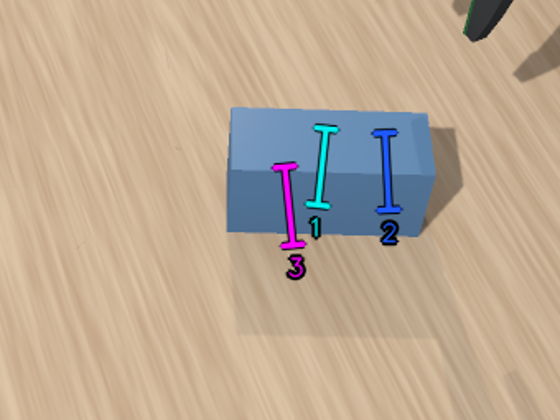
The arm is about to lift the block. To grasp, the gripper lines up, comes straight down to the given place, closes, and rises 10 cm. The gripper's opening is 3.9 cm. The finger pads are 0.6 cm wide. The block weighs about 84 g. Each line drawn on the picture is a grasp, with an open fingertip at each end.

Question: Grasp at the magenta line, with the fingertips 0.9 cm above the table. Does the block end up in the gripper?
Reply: No
